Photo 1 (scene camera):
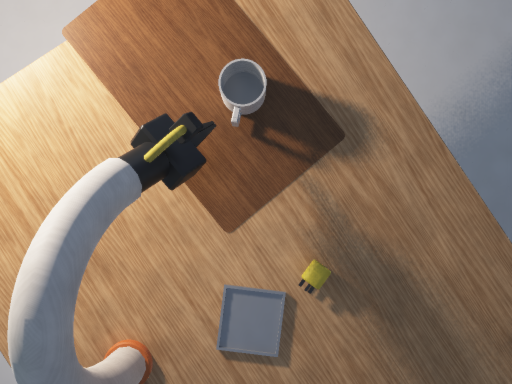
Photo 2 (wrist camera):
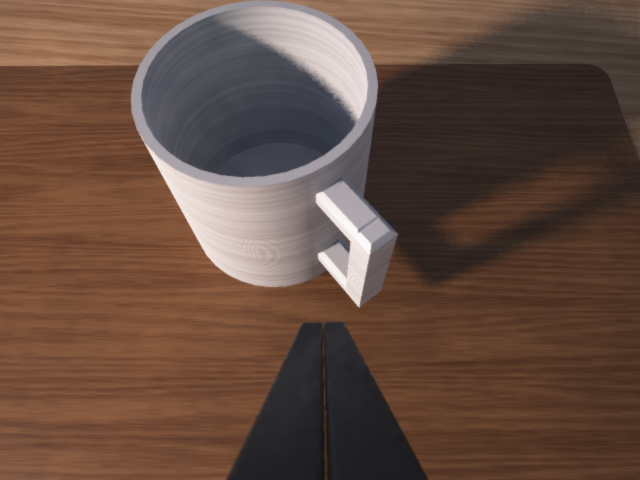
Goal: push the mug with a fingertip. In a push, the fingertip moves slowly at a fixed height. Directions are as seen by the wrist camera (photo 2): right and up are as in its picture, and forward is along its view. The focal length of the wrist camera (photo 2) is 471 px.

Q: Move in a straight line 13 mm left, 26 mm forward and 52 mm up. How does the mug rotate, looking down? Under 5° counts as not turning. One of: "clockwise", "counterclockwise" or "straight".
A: straight

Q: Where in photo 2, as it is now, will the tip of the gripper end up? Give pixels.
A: (281, 158)

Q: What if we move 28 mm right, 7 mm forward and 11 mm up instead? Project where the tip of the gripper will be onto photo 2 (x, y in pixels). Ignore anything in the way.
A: (420, 289)

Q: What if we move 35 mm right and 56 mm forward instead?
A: (411, 303)

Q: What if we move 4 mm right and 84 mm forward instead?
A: (330, 294)

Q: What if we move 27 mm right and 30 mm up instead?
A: (419, 220)
